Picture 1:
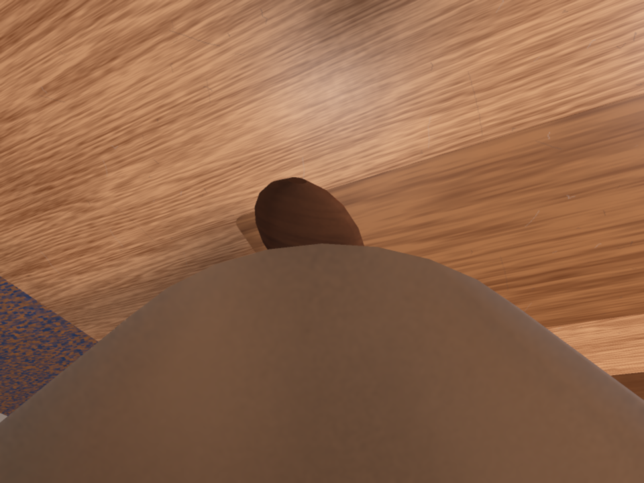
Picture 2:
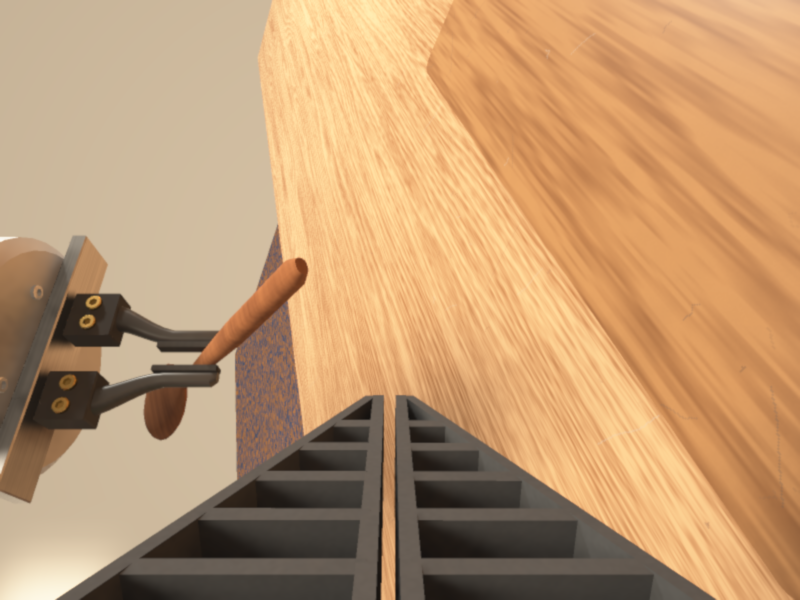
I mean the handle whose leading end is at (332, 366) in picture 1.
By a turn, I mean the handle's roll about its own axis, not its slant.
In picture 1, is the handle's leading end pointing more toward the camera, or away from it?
away

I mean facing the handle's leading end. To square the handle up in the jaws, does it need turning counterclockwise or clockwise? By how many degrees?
19.8° clockwise

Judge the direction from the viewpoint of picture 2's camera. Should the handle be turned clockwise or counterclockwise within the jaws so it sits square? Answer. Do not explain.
clockwise

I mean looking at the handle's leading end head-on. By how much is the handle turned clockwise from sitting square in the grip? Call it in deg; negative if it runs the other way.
-19.8
